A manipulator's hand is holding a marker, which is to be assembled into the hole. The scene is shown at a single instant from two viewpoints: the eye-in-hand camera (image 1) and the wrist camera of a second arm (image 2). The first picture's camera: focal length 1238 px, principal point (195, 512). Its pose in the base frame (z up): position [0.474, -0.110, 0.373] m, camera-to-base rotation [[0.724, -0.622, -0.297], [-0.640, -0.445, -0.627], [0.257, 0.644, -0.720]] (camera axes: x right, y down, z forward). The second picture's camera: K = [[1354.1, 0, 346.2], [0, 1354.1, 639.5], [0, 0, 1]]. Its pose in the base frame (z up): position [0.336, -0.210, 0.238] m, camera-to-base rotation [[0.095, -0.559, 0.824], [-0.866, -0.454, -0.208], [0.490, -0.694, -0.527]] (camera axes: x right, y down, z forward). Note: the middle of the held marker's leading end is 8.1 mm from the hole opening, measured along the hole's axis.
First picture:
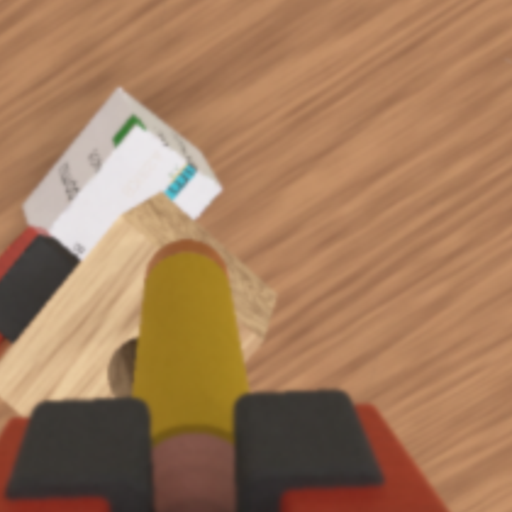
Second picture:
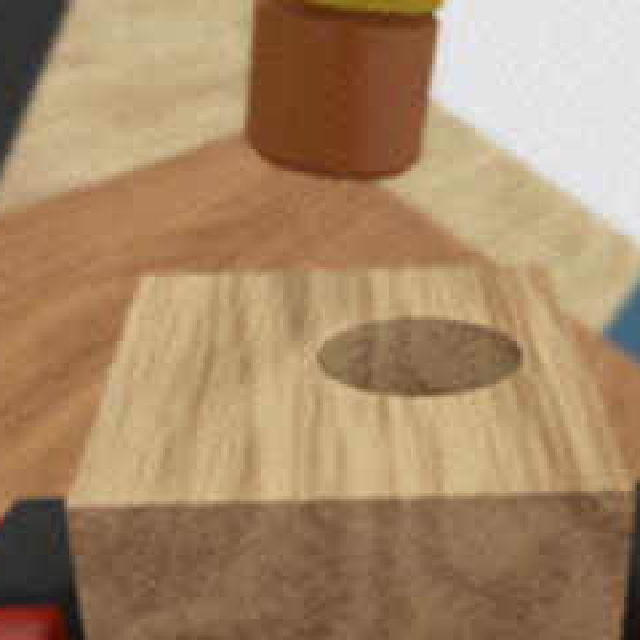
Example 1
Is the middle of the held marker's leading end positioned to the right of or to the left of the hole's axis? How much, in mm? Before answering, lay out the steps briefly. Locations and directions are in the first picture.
Leading end at (186, 280), hole at (147, 376)
Gap along the axis ≈ 8.1 mm
Pushed straight in, it lands at (192, 273)
Its miss has a component of 45.5 px right
Scale that way ≈ 6.0 px/mm
Offset = 45.5 / 6.0 = 7.6 mm
Answer: 7.6 mm right
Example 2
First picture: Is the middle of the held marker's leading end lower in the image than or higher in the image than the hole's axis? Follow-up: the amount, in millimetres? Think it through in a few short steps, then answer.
Leading end at (186, 280), hole at (147, 376)
Gap along the axis ≈ 8.1 mm
Pushed straight in, it lands at (192, 273)
Its miss has a component of 104.1 px toward the top of the picture
Scale that way ≈ 6.02 px/mm
Offset = 104.1 / 6.02 = 17.3 mm
Answer: 17.3 mm higher
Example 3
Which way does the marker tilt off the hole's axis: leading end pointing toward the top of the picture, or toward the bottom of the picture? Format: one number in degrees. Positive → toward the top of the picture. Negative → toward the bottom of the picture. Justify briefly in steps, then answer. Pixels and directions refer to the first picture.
Leading end at (186, 280)
50 mm back along its center line: (190, 373)
If it were straight, that would be at (138, 342)
The difference has a component of 30.4 px toward the bottom of the picture
At about 8.29 px/mm, that's 30.4 / 8.29 = 3.7 mm
Its tail end leans asin(3.7 / 50) = 4° that way, so its leading end points toward the top of the picture
Answer: +4
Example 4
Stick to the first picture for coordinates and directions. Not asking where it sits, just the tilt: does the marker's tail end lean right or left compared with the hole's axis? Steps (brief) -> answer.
Leading end at (186, 280)
50 mm back along its center line: (190, 373)
If it were straight, that would be at (138, 342)
The difference has a component of 51.2 px right
At about 8.34 px/mm, that's 51.2 / 8.34 = 6.1 mm
Its tail end leans asin(6.1 / 50) = 7° that way, so its leading end points left
Answer: Right
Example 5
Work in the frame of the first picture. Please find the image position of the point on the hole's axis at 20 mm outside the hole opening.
(128, 404)
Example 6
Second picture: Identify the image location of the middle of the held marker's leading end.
(331, 160)
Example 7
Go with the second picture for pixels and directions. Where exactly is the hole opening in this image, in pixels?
(419, 354)
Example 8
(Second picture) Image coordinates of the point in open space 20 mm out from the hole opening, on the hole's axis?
(420, 29)
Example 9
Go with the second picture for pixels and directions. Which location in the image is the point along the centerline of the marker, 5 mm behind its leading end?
(339, 88)
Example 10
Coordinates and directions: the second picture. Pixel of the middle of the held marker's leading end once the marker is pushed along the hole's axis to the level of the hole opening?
(335, 267)
